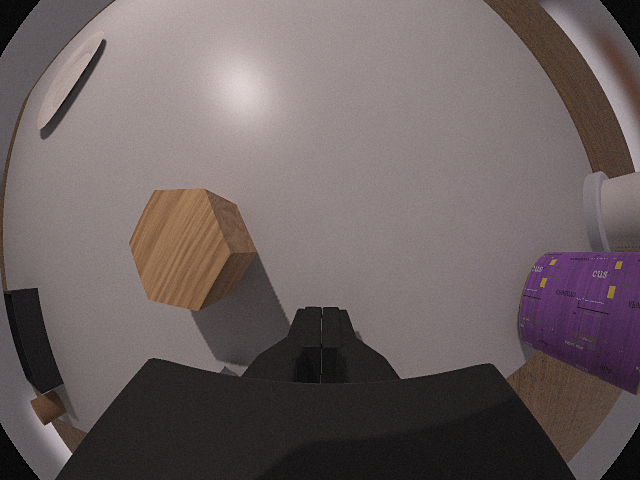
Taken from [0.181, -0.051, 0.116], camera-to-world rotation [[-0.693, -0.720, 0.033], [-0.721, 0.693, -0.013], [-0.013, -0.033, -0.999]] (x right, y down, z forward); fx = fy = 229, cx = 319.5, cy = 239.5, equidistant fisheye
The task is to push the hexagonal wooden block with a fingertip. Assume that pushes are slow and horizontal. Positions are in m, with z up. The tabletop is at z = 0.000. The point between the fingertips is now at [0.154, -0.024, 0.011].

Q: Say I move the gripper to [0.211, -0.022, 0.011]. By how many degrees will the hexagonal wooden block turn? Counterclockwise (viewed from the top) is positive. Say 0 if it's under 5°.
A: 18

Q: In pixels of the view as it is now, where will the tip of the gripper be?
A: [235, 242]
